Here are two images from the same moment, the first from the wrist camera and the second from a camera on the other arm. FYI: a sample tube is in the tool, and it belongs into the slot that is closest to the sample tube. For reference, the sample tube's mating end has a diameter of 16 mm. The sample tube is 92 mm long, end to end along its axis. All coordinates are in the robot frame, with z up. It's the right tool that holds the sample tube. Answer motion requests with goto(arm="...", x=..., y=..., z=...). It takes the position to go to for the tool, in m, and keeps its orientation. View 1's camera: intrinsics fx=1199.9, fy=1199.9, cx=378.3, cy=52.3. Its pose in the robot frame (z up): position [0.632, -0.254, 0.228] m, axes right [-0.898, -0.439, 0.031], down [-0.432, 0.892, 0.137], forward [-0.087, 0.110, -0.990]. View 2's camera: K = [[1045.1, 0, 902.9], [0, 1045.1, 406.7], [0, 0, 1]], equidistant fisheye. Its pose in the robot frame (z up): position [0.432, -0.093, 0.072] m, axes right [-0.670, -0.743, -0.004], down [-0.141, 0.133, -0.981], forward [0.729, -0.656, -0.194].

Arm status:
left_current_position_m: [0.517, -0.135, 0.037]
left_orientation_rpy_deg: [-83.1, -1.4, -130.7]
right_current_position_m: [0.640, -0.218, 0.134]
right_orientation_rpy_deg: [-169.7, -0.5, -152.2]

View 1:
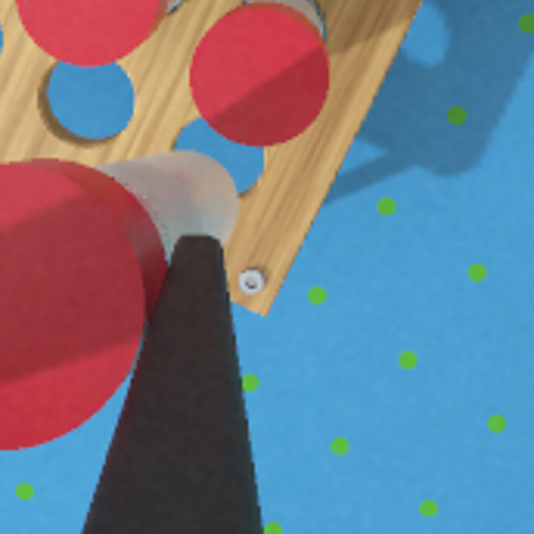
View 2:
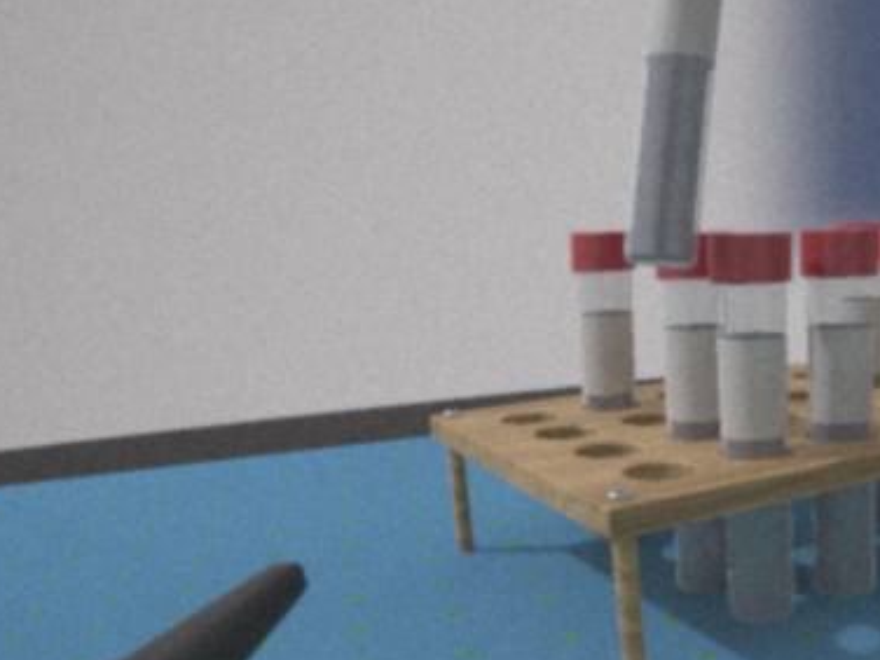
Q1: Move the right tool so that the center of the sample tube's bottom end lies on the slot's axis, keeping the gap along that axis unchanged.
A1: goto(arm="right", x=0.638, y=-0.215, z=0.134)
